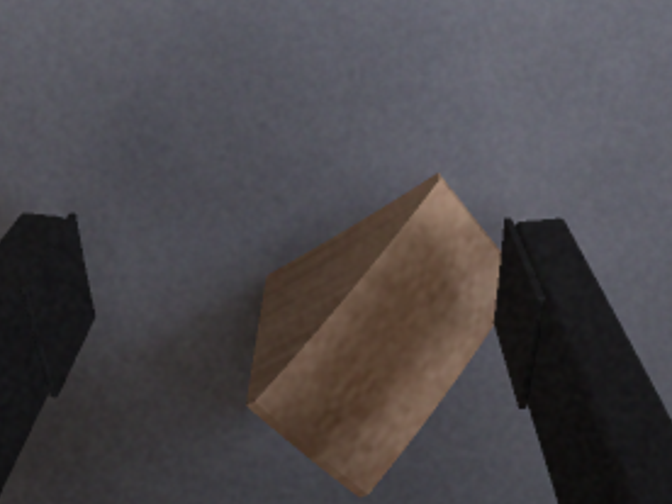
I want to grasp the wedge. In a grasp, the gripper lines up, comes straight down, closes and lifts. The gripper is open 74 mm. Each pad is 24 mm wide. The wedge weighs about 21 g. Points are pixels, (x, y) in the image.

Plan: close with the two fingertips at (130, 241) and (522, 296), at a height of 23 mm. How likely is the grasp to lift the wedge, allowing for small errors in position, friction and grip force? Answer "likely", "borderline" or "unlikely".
unlikely
